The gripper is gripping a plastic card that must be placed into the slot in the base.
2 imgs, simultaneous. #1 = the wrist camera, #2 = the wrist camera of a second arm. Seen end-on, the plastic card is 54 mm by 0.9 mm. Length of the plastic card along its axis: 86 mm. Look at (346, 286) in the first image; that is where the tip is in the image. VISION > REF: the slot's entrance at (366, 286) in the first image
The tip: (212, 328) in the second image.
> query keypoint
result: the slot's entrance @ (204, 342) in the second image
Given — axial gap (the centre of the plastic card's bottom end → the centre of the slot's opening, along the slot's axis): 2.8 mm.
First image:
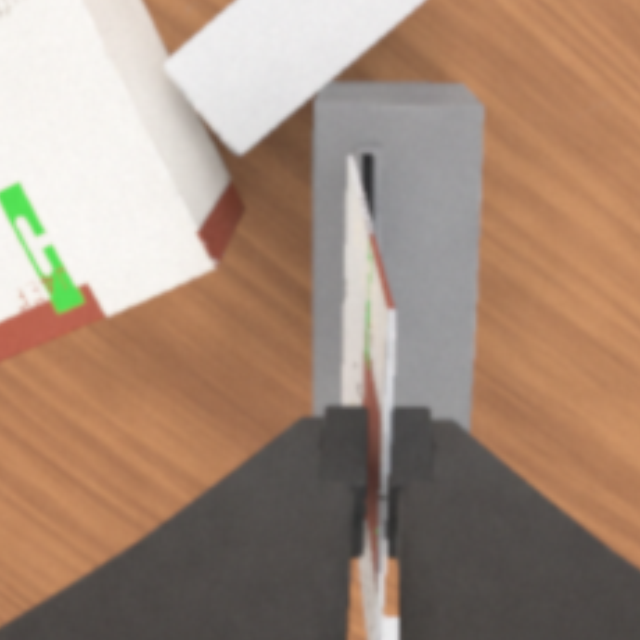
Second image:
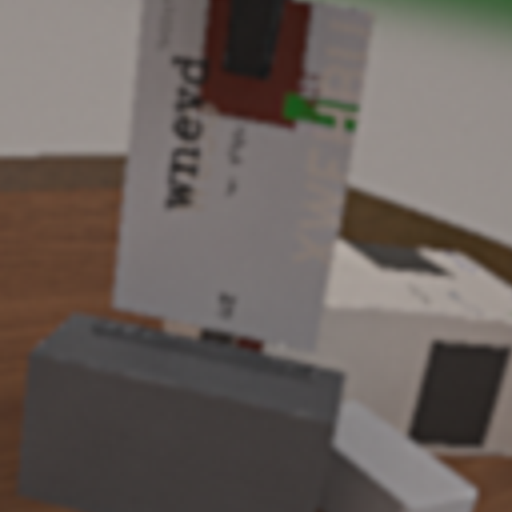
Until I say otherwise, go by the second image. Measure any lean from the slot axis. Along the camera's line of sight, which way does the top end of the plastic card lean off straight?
Toward the camera

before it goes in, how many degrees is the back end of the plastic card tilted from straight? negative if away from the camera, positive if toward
+4°

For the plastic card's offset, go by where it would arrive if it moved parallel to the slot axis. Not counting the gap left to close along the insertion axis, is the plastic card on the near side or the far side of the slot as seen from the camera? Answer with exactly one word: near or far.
far

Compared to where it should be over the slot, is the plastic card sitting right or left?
right

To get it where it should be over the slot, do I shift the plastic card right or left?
left
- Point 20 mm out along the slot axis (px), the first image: (366, 321)
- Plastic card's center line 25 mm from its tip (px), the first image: (353, 332)
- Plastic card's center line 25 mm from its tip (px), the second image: (225, 237)
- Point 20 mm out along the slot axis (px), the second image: (216, 268)
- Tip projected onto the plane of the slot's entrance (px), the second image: (210, 338)
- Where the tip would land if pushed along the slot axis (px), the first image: (347, 282)

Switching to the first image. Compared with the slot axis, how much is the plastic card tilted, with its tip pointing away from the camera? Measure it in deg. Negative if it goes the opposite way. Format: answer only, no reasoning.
0
